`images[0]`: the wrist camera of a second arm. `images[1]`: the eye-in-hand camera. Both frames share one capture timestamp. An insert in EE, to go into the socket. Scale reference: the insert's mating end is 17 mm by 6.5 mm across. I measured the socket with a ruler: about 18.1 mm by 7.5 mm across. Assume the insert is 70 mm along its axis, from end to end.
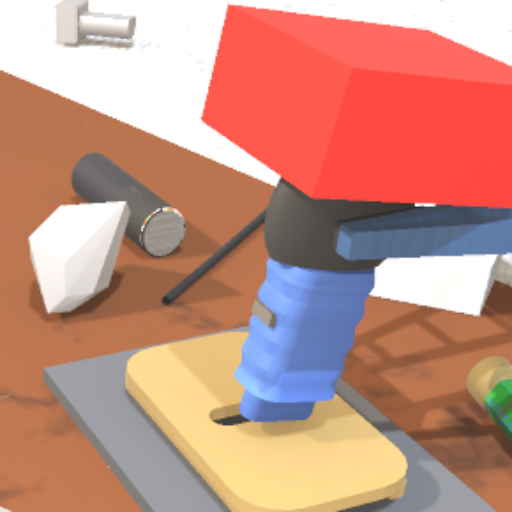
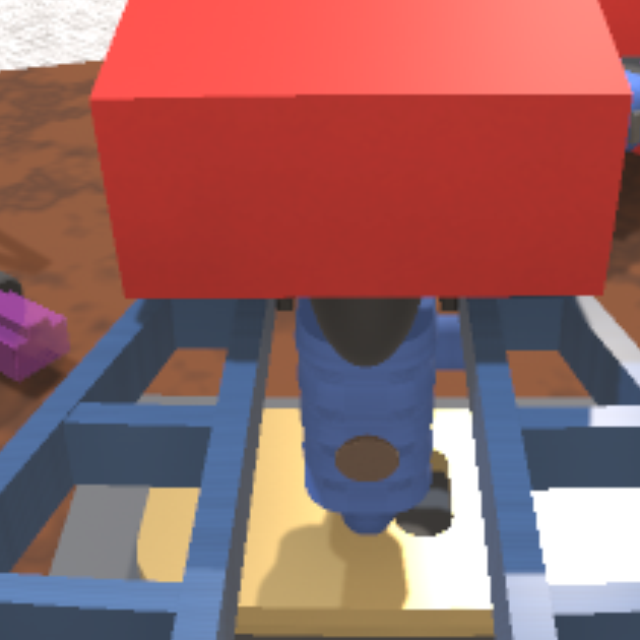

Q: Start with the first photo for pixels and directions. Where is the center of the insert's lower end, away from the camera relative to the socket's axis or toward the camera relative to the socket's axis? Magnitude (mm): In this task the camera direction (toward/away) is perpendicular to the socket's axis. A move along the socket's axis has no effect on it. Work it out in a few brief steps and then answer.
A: The first photo: tip at (274, 413), socket at (248, 411)
The second photo: tip at (368, 484), socket at (421, 489)
Let g be the gap along the axis, d the offset away from the first photo's camera, and s the offset to the right in the first photo
s ≈ 5.6 mm
In the first photo it looks -0.1 mm out along the axis: 0.86 g + 0.51 d - 0.01 s = -0.1
In the second photo it looks -6.7 mm across the axis (right is positive): 0.87 d - 0.5 s = -6.7
Solving: g = 2.6 mm, d = -4.5 mm
=> toward, 4.5 mm
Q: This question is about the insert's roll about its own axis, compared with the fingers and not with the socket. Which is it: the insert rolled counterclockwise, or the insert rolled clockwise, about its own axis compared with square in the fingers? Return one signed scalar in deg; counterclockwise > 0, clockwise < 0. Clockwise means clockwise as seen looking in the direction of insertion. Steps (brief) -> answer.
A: Across its tip, its midline runs from (242, 415) to (306, 412)
Square in the fingers, that would run from (242, 415) to (306, 412)
So it's rolled about 0°
=> 0
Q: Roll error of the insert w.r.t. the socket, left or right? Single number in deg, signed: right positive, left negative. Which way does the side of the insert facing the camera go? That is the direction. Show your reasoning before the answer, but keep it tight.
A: Across its tip, its midline runs from (242, 415) to (306, 412)
Matched to the socket, that would run from (242, 415) to (306, 412)
So it's rolled about 0°
=> 0
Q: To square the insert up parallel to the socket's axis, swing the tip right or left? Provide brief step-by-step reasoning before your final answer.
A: Tip at (274, 413)
50 mm back along its center line: (355, 167)
If it were straight, that would be at (309, 168)
The difference has a component of 46.3 px right
At about 5.69 px/mm, that's 46.3 / 5.69 = 8.1 mm
Its top leans asin(8.1 / 50) = 9° that way, so its tip points left
=> right
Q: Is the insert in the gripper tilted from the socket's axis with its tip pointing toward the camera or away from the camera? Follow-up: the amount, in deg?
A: toward, 5 degrees
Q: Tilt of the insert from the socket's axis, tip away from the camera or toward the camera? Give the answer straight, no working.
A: toward
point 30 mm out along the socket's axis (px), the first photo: (264, 277)
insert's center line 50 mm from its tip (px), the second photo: (364, 149)
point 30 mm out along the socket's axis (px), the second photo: (430, 286)
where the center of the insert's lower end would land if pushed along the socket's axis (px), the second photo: (368, 500)
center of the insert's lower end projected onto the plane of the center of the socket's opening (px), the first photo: (273, 425)
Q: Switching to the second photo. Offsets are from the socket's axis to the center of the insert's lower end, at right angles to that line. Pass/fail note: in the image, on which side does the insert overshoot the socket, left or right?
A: Left
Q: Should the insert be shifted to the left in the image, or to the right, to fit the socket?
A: It should be shifted to the right.
